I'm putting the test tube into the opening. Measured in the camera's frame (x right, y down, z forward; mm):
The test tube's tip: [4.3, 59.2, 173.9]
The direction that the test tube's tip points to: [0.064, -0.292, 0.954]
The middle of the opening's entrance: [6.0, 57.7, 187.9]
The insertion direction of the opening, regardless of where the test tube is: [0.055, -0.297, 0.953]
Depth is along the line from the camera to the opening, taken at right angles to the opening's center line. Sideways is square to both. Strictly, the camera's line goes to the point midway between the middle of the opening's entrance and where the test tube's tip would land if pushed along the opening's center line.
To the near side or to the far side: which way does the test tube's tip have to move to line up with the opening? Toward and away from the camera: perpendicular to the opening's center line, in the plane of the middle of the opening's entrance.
far side
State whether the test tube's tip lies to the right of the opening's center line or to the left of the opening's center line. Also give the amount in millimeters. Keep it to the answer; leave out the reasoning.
left, 1 mm
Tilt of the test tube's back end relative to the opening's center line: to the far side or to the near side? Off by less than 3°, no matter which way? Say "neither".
neither
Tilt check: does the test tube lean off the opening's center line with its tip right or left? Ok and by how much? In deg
right, 1°
